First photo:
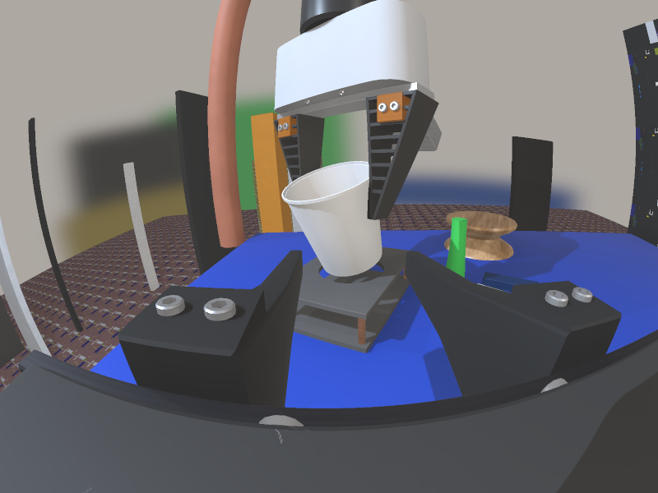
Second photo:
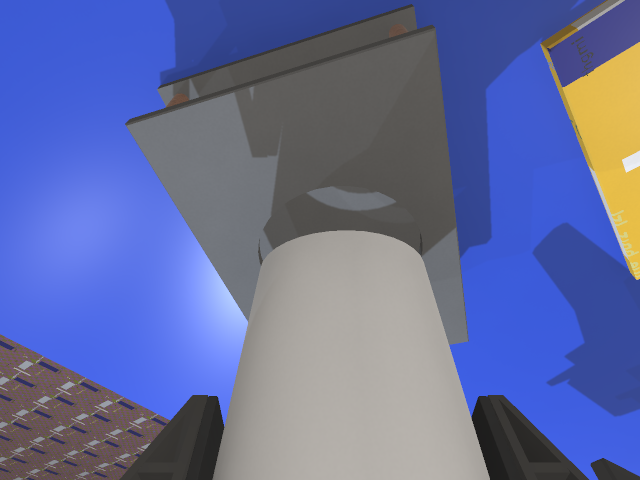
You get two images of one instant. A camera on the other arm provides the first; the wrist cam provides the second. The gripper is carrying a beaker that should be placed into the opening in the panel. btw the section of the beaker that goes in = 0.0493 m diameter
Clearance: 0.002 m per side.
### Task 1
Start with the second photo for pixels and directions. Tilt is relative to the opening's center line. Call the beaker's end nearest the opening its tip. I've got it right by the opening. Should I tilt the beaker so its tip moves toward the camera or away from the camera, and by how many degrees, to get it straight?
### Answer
Tip away from the camera, 18°

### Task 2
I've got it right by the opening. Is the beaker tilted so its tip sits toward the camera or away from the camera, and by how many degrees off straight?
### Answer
Tip toward the camera, 18°

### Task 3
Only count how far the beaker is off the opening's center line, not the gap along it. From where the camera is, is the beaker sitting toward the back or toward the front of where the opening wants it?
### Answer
front
